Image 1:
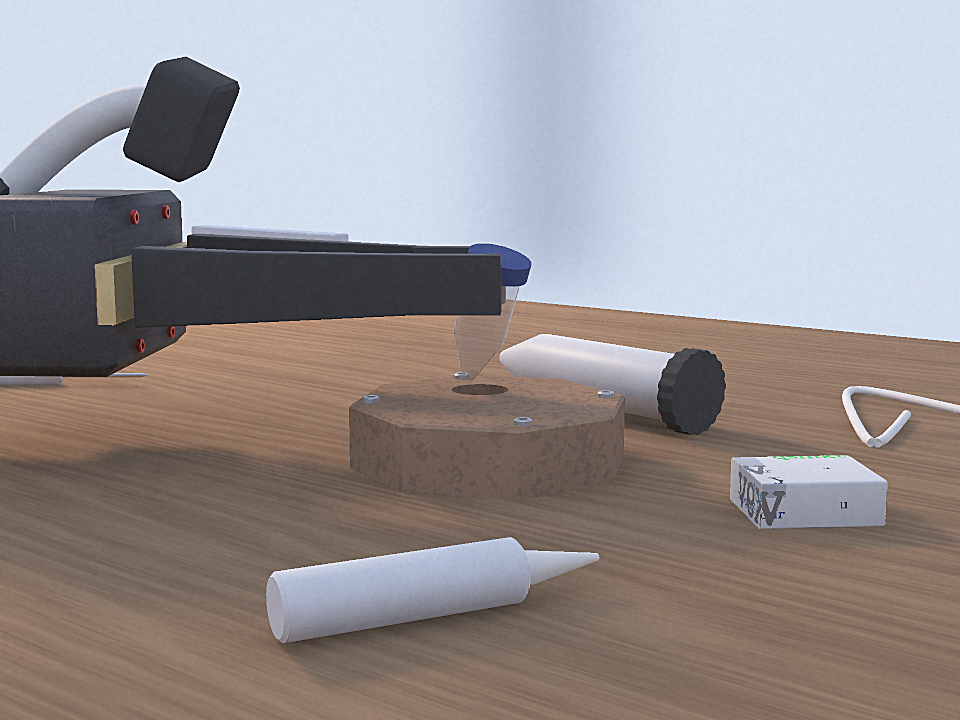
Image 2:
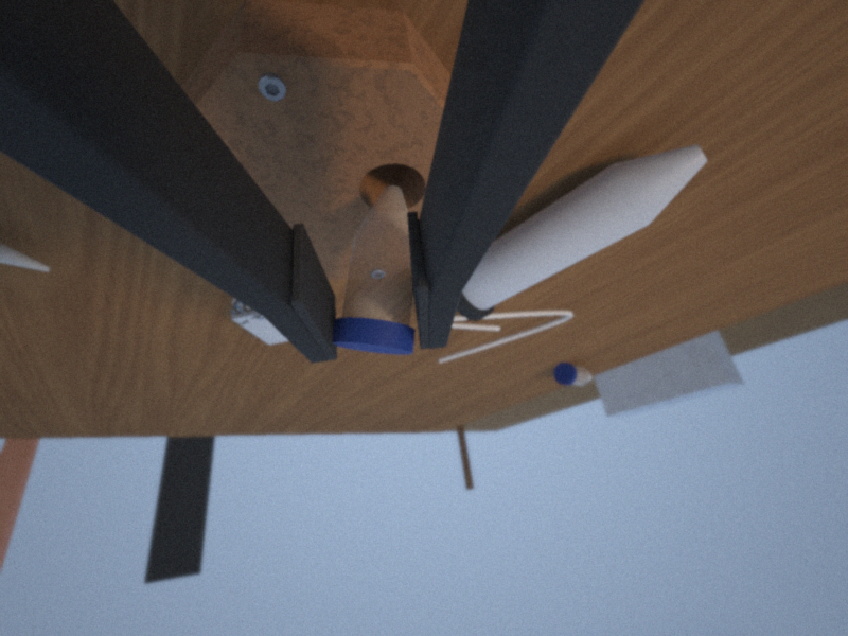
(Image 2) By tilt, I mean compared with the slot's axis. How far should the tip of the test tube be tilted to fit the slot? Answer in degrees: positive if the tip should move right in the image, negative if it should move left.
-13°
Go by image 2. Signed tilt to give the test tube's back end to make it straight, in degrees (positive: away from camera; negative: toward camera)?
-15°
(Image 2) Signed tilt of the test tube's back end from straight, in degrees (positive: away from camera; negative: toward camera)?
+15°
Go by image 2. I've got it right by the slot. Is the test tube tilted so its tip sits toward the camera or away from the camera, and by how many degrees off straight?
Tip toward the camera, 15°
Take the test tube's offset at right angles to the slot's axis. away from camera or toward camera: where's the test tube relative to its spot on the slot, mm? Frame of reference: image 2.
toward camera, 4.6 mm
